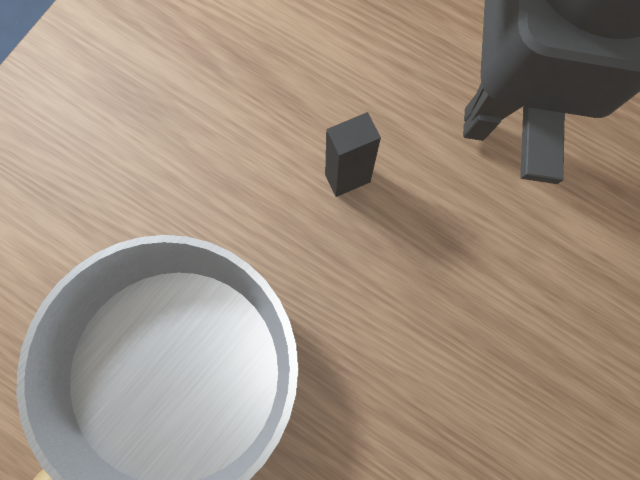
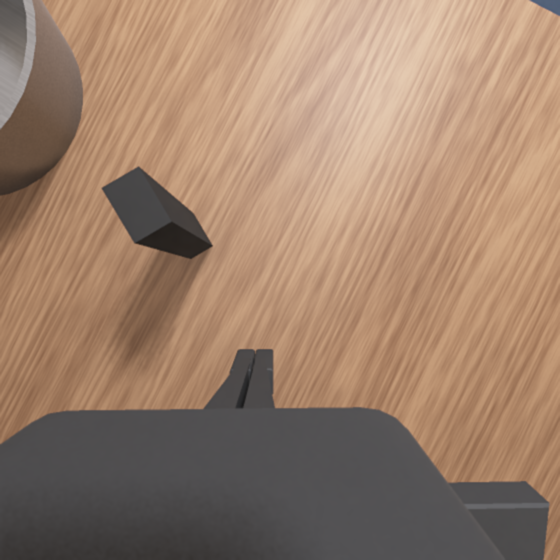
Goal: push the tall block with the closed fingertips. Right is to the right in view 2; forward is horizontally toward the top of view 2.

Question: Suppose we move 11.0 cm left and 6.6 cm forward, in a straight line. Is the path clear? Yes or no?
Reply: Yes

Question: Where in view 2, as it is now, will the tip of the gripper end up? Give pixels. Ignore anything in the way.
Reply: [36, 230]

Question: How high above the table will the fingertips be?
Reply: 1.1 cm
